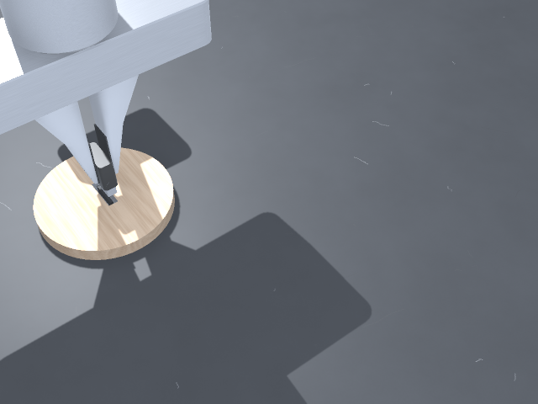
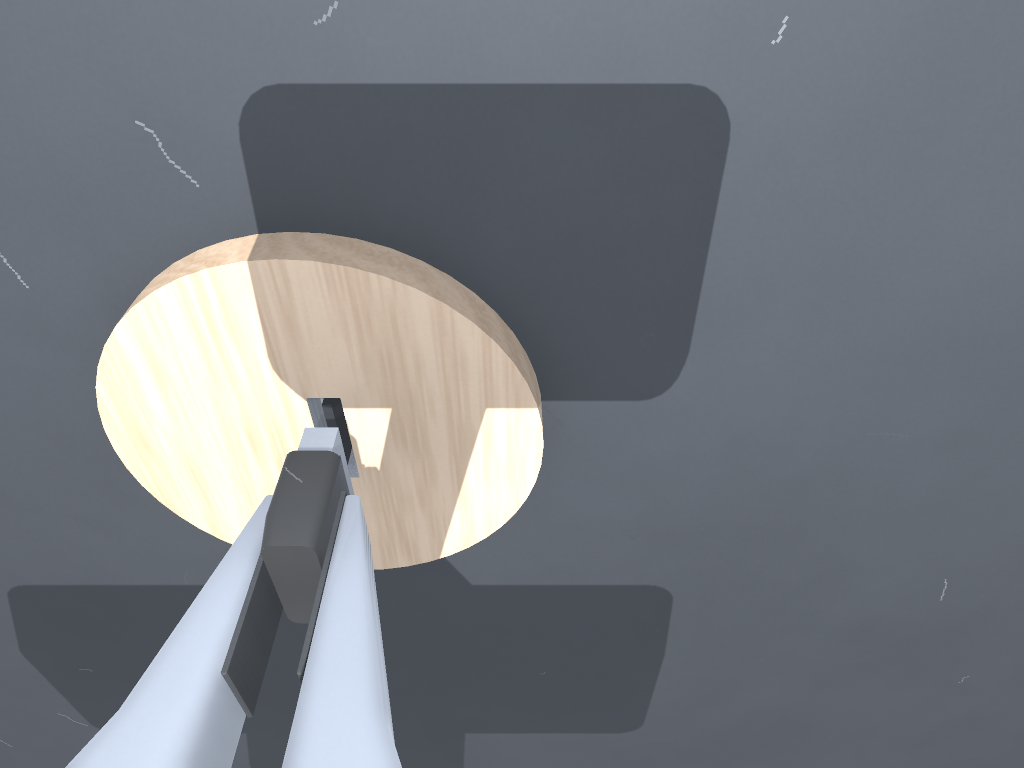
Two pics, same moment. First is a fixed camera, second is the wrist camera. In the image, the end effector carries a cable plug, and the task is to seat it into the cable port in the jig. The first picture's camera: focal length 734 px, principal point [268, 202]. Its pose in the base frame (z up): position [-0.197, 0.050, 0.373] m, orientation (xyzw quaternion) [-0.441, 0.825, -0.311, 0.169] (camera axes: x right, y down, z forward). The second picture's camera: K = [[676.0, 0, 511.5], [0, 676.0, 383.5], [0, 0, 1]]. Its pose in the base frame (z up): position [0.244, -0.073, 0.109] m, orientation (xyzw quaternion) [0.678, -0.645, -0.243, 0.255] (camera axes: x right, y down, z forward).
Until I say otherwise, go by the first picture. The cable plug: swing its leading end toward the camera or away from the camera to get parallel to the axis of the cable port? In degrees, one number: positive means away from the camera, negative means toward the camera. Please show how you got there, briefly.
Leading end at [104, 184]
20 mm back along its center line: [98, 163]
If it were straight, that would be at [98, 163]
The difference has a component of 0.0 px toward the camera
At about 1.09 px/mm, that's 0.0 / 1.09 = 0.0 mm
Its tail end leans asin(0.0 / 20) = 0° that way
Answer: 0
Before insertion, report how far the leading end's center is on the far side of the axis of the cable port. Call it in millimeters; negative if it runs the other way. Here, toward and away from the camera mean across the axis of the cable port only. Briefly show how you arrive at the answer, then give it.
The first picture: leading end at [104, 184], cable port at [104, 192]
The second picture: leading end at [332, 468], cable port at [334, 440]
Let g be the gap along the axis, d the offset away from the first picture's camera, and s the offset to the right in the first picture
s ≈ 1.1 mm
In the first picture it looks 5.5 mm out along the axis: 0.69 g + 0.72 d = 5.5
In the second picture it looks 5.6 mm out along the axis: 0.74 g - 0.67 d - 0.02 s = 5.6
Solving: g = 7.8 mm, d = 0.2 mm
Answer: +0.2
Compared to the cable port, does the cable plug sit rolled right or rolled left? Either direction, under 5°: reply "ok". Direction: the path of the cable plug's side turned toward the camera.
ok
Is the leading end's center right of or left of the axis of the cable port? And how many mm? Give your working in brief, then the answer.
Leading end at [104, 184], cable port at [104, 192]
Gap along the axis ≈ 7.7 mm
Pushed straight in, it lands at [106, 192]
Its miss has a component of 1.8 px right
Scale that way ≈ 1.53 px/mm
Offset = 1.8 / 1.53 = 1.2 mm
Answer: 1.2 mm right
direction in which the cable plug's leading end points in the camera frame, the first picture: [0.00, 0.66, 0.75]
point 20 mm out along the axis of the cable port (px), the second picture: [313, 516]
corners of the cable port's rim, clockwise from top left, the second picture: [305, 398], [340, 397], [359, 477], [328, 477]
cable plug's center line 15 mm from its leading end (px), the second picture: [316, 528]
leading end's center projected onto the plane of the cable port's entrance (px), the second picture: [339, 440]
